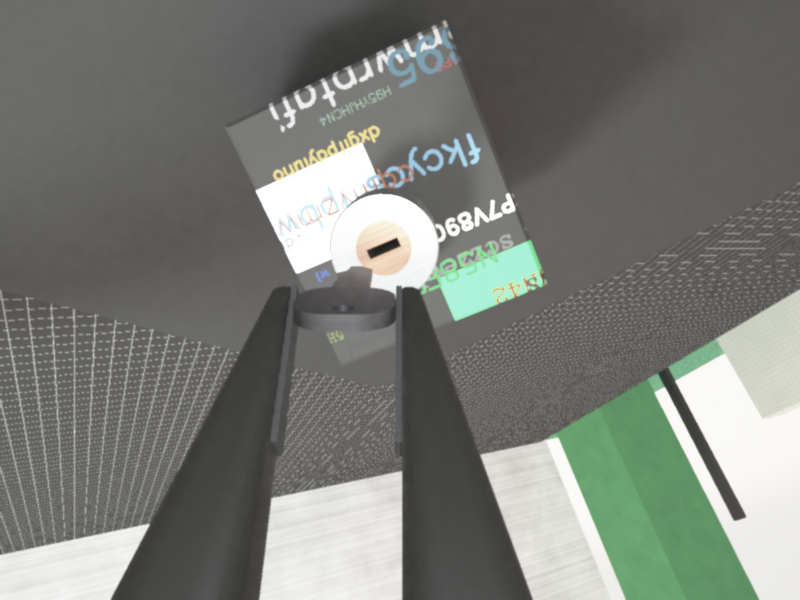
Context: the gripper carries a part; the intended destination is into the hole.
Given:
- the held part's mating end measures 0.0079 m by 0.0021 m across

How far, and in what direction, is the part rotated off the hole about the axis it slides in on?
24 degrees clockwise
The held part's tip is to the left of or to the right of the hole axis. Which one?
Left
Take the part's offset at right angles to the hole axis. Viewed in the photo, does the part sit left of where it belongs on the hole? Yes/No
Yes
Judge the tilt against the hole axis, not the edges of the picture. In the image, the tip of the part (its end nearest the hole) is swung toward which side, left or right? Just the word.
left
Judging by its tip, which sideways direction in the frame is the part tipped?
Left
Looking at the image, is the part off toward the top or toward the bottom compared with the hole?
It's off toward the bottom of the image.
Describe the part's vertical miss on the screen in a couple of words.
Too far down
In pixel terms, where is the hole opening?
[383, 248]
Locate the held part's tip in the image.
[355, 270]
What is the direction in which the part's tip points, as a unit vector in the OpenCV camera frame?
[-0.01, -0.28, 0.96]
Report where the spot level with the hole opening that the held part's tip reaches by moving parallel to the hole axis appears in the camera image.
[359, 261]
